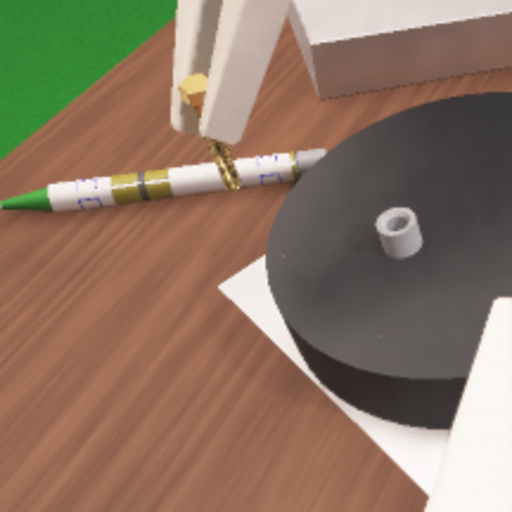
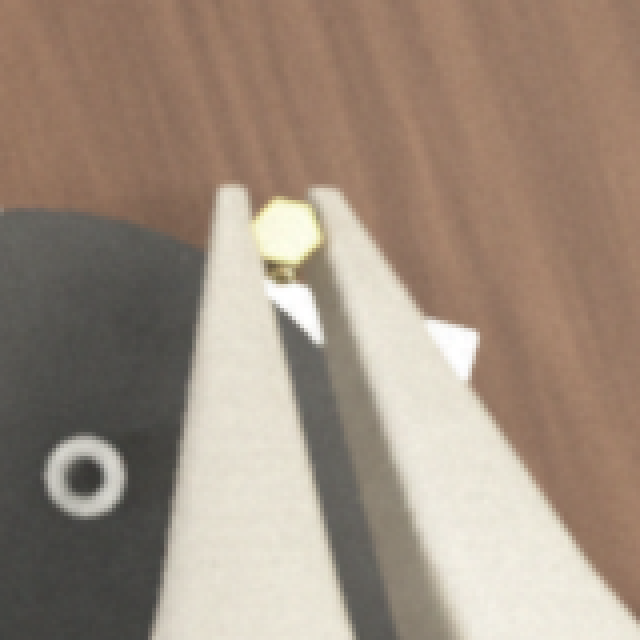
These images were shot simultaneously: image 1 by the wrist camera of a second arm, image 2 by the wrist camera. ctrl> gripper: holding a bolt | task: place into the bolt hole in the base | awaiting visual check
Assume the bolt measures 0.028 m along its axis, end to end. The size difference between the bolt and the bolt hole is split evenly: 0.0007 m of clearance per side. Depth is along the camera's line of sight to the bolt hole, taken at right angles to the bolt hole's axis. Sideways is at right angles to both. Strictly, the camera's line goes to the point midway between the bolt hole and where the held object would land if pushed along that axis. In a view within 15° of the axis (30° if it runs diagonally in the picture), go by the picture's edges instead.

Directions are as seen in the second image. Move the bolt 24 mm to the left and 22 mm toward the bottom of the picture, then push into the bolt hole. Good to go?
No. Swing the bolt's back end 4.2° to the right, pivoting on its tip. Then make that move, and guide it straight in.
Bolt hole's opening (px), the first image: (395, 221)
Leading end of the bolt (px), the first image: (233, 185)
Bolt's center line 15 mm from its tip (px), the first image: (213, 132)
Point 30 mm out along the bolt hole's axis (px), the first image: (363, 122)
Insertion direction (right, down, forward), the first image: [0.16, 0.62, 0.77]
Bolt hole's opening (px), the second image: (85, 476)
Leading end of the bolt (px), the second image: (281, 272)
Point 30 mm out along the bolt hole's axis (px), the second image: (72, 465)
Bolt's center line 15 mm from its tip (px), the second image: (283, 251)
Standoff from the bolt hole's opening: 22 mm
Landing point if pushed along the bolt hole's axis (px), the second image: (267, 301)
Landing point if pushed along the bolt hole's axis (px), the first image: (265, 252)
